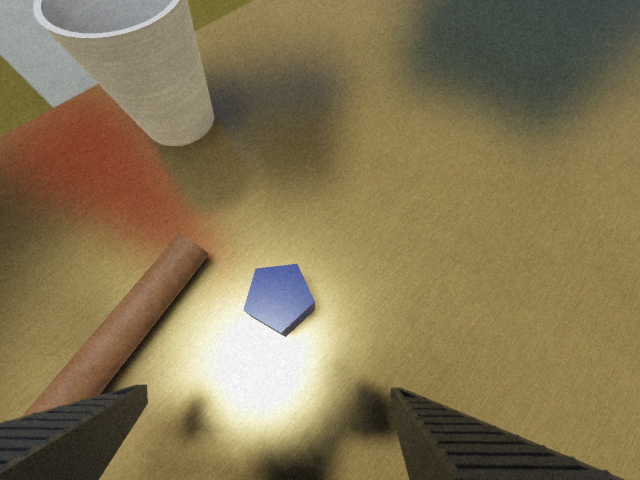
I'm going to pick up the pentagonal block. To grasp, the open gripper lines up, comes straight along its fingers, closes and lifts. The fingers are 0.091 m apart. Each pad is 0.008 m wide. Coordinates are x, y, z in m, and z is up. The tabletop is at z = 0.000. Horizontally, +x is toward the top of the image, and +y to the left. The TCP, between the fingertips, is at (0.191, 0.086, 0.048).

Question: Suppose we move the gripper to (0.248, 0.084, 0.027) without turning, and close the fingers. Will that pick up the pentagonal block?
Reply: No.

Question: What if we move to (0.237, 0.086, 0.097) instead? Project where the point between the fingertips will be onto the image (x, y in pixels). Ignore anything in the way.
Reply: (254, 229)

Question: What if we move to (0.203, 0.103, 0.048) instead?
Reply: (228, 363)

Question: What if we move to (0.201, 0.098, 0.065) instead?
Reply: (227, 368)

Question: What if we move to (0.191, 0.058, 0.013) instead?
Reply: (337, 389)

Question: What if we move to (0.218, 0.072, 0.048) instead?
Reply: (307, 323)

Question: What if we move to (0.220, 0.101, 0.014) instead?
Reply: (255, 327)
